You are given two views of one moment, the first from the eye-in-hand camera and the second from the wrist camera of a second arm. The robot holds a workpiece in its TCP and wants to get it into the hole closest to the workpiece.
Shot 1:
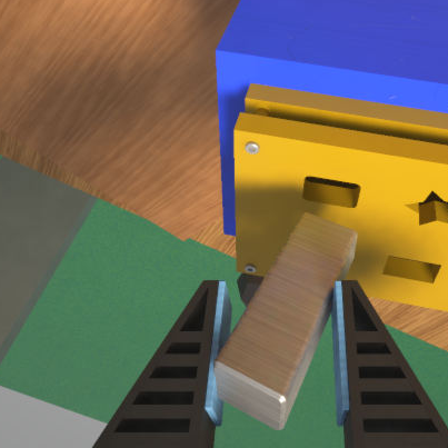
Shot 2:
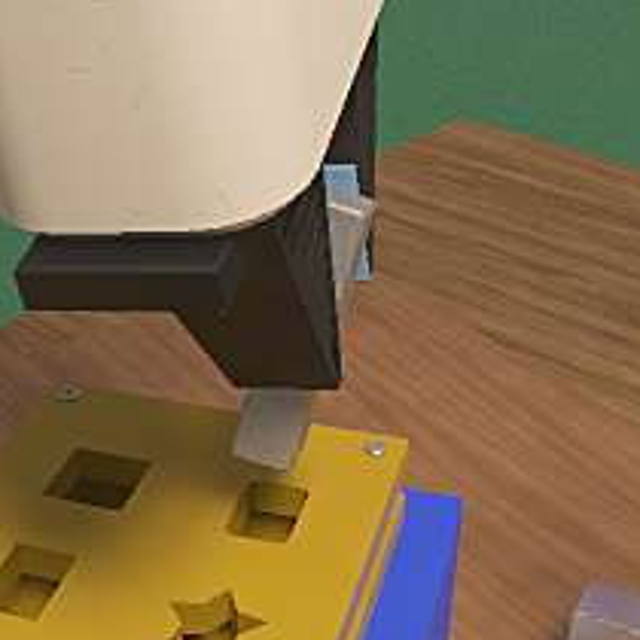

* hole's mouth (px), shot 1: [330, 192]
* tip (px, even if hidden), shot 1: [328, 234]
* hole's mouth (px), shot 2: [267, 511]
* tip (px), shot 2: [267, 450]
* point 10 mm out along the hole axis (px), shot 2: [267, 466]
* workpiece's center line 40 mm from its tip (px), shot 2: [331, 231]
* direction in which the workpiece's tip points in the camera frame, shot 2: [-0.27, 0.93, 0.23]
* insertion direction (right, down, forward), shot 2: [-0.02, 0.89, 0.45]
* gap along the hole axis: 14 mm
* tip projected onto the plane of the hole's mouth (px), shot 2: [268, 513]
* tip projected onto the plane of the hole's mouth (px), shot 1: [333, 192]

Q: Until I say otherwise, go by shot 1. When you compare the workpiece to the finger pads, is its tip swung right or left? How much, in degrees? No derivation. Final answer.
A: right, 24 deg

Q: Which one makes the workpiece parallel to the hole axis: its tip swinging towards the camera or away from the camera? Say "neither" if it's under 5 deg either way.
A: towards

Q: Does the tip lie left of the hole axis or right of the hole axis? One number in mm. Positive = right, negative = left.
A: +1

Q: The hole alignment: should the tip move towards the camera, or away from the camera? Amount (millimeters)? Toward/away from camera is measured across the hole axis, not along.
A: 0 mm

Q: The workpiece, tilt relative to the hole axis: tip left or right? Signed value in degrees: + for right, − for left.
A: +15

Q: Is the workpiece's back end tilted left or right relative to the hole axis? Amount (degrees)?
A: left, 15 deg

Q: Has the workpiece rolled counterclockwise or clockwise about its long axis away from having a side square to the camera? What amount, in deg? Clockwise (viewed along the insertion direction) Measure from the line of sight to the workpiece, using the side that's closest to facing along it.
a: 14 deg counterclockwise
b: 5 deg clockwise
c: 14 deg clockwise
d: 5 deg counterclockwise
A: a

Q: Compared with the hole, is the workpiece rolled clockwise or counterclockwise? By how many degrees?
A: counterclockwise, 3 deg
